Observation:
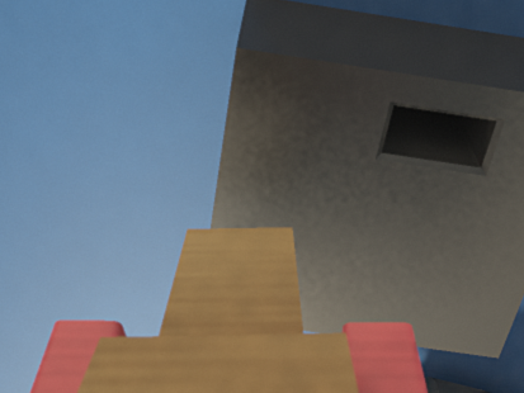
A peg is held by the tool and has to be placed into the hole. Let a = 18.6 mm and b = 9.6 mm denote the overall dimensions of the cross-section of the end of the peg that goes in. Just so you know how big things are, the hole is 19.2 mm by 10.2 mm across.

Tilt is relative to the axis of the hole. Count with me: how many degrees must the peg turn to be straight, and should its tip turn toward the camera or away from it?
13 degrees, toward the camera.
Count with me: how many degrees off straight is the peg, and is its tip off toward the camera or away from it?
13 degrees, away from the camera.
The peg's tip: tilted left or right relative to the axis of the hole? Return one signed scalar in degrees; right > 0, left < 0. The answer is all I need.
-4
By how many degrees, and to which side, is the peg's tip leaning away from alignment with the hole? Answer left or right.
4 degrees, left
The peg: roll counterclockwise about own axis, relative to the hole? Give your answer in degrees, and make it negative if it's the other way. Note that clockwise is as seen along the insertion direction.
+10
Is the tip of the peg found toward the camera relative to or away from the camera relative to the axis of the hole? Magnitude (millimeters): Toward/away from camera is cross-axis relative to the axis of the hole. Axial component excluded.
11.5 mm away
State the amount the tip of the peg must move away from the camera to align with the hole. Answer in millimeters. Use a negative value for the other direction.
-11.5
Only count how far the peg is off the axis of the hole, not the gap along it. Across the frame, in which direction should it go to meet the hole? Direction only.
right
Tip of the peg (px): (240, 252)
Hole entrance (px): (439, 139)
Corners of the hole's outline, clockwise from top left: (394, 107), (498, 123), (482, 170), (381, 155)
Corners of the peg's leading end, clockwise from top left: (187, 228), (292, 226), (292, 275), (189, 277)
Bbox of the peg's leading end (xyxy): [187, 226, 292, 277]
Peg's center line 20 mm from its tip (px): (236, 311)
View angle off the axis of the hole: 31°
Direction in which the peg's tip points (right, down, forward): [-0.01, -0.20, 0.98]
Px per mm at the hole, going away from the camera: 4.7
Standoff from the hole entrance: 12.3 mm
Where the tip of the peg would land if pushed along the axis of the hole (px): (244, 212)
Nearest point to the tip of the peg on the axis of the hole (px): (454, 175)
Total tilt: 13°
